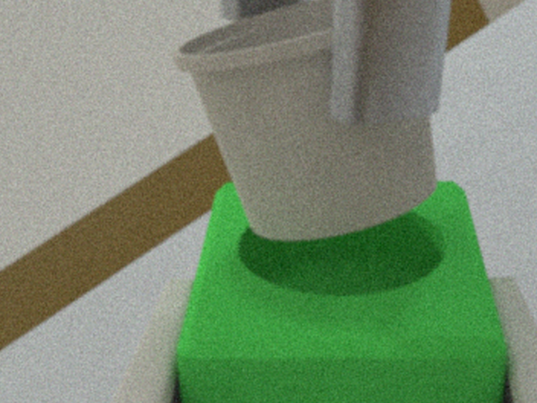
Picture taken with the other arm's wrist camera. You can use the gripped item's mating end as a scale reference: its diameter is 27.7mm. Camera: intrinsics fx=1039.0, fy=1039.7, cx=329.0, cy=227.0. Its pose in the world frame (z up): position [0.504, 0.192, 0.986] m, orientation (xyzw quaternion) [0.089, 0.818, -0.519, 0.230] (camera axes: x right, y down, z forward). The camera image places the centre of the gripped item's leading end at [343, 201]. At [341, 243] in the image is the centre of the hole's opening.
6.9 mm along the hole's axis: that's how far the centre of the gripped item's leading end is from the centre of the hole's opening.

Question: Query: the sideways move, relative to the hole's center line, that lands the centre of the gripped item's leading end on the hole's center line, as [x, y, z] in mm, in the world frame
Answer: [0.2, -0.1, 0.1]
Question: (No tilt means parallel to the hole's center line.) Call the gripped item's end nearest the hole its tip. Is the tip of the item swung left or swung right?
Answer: It's swung right.
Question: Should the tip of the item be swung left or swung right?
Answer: It should be swung left.
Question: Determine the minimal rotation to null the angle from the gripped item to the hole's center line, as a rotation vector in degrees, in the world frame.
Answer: [-5, -14, -3]
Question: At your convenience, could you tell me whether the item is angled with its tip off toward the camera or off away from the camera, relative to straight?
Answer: Toward
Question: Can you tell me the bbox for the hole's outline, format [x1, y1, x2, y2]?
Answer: [237, 199, 446, 295]
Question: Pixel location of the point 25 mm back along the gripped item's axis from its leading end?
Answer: [301, 32]
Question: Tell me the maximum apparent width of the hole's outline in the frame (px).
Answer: 208 px
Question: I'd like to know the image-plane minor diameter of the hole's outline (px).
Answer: 96 px
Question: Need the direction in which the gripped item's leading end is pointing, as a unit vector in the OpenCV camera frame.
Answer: [0.23, 0.92, 0.32]
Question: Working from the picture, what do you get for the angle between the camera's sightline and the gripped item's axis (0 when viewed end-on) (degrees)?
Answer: 72°
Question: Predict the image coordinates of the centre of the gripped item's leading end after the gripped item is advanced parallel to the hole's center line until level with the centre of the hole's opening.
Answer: [343, 243]
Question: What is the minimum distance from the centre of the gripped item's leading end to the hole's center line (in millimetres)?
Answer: 0.3 mm
